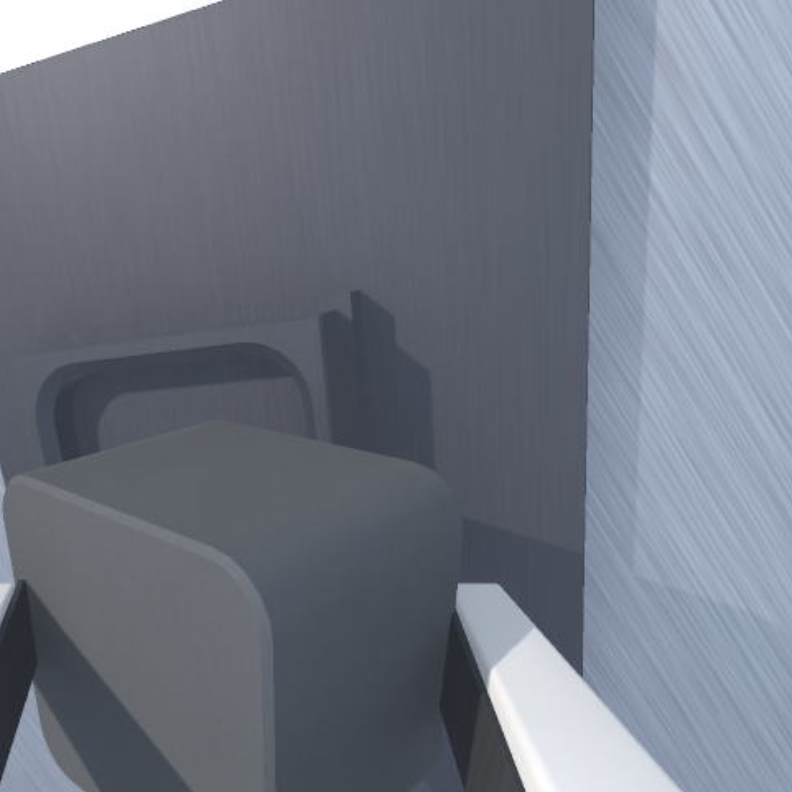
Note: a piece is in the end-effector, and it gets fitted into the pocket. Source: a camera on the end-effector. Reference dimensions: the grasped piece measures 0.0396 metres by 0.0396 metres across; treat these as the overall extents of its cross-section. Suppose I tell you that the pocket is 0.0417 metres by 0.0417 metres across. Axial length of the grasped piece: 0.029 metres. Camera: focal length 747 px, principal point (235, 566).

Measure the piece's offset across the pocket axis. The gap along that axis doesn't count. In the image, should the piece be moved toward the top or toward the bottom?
Top

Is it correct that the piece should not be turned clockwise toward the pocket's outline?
Yes

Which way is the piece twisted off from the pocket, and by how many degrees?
Clockwise, 8.2°

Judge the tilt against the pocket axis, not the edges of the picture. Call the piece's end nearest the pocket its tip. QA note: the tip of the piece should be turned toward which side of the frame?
Left

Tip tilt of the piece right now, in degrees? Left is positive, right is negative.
-22.8°

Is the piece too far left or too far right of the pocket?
right

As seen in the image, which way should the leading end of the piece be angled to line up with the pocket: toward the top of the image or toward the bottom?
bottom

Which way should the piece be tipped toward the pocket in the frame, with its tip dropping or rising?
dropping
